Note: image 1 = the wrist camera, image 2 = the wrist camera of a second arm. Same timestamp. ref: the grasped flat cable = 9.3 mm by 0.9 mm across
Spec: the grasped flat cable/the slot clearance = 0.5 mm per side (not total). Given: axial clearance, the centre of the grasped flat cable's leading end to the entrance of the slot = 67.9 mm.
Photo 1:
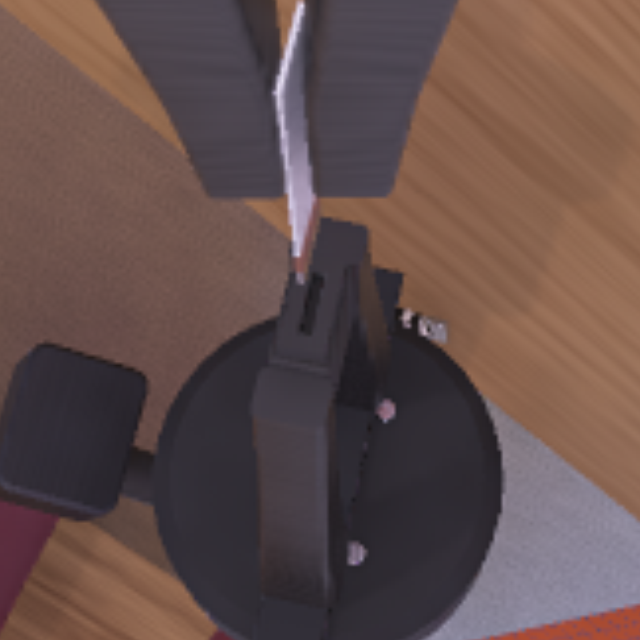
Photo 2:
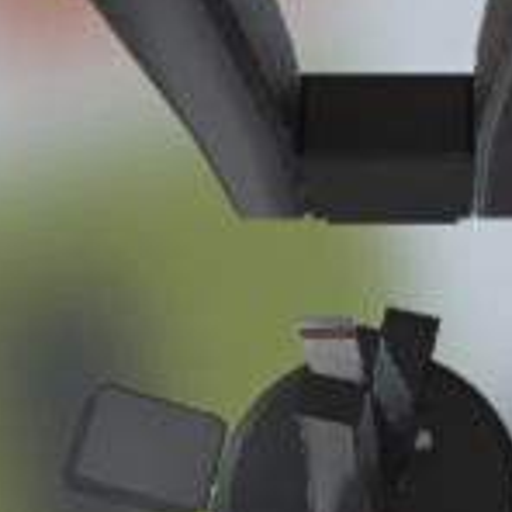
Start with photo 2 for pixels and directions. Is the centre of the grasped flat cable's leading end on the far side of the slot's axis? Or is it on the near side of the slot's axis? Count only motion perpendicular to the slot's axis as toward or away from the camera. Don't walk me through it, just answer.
Far side
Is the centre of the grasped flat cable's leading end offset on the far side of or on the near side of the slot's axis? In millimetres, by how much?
7.4 mm to the far side
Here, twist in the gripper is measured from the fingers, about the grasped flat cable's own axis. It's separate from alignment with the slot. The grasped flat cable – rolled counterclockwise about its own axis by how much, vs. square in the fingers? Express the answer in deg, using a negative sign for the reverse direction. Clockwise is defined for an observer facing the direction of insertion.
-13
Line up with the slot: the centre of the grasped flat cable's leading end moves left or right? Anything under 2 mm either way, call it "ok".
Right
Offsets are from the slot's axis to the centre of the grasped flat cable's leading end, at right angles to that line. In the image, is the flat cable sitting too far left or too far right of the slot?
Left
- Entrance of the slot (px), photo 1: (311, 302)
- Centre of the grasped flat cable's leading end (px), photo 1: (309, 247)
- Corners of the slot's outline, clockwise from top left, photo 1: (313, 271), (324, 274), (310, 333), (299, 331)
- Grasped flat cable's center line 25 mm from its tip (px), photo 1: (301, 171)
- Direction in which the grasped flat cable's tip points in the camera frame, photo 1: [-0.02, 0.37, 0.93]
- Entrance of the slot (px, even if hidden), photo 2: (393, 195)
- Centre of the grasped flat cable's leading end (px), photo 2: (325, 319)
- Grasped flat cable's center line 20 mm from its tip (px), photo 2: (333, 352)
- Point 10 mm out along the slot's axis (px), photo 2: (396, 224)
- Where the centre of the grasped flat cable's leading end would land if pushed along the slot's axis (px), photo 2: (285, 158)
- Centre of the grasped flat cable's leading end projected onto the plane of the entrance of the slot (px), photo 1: (323, 390)
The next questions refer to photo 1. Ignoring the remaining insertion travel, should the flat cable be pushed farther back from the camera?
Yes.
